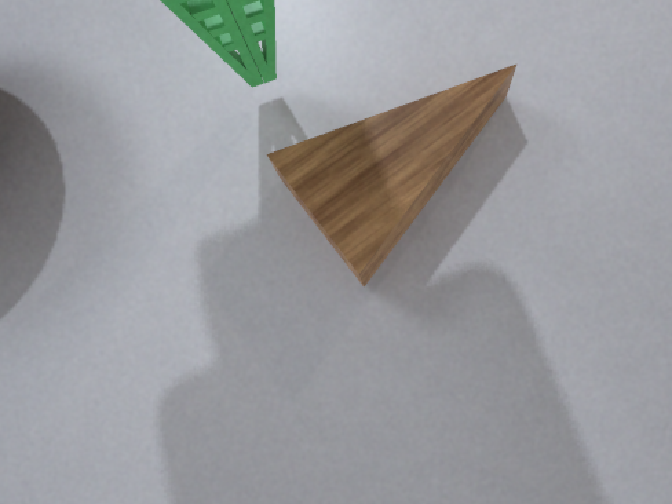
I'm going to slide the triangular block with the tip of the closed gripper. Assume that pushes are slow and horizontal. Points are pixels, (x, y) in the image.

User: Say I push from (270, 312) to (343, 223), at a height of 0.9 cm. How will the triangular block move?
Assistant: It slides along with almost no turn.
